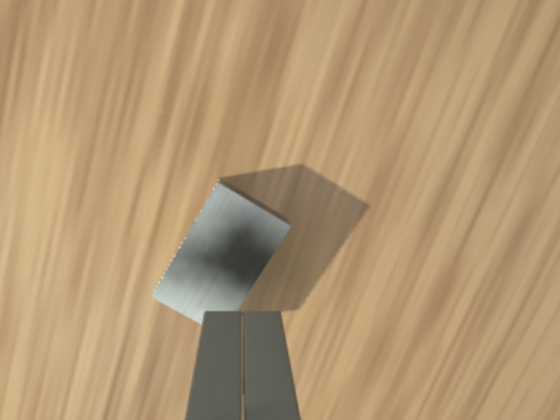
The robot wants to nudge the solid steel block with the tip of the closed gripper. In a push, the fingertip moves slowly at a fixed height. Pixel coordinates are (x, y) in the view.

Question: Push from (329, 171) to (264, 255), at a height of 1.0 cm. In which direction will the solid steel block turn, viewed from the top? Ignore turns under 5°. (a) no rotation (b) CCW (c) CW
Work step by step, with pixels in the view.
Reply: In the view, it goes mostly down.
The center of mass is at (220, 256).
The push's line passes right of the center of mass.
Pushing down, right of the center of mass, turns it clockwise.
Answer: c
